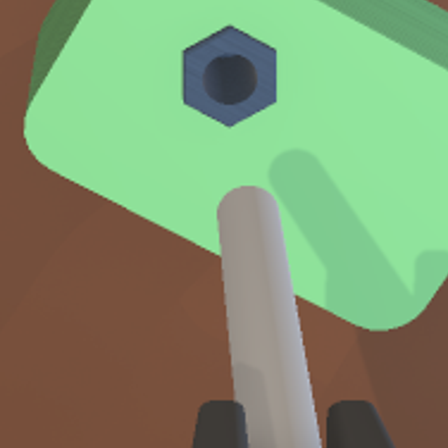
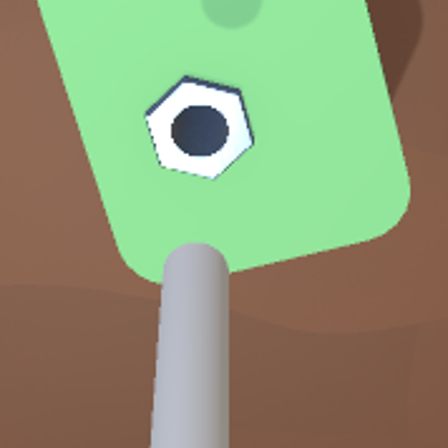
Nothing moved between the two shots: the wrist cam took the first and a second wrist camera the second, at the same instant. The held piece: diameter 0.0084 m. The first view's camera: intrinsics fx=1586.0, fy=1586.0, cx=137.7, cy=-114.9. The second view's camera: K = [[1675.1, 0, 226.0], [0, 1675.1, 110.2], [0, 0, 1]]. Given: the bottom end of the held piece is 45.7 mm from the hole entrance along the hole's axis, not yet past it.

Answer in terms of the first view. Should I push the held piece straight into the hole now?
Yes. It's lined up and straight, so push it straight in.
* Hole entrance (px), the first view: [229, 79]
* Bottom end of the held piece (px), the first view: [248, 213]
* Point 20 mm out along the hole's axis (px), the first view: [237, 131]
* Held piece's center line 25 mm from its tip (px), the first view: [261, 312]
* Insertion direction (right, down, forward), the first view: [0.00, -0.28, 0.96]
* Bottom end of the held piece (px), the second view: [195, 271]
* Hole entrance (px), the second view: [199, 130]
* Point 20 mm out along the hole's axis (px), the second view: [197, 186]
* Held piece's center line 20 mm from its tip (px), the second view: [193, 352]
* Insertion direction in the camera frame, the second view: [0.00, -0.39, 0.92]
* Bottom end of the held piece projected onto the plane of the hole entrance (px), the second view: [200, 130]
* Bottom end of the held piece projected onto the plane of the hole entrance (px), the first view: [229, 80]
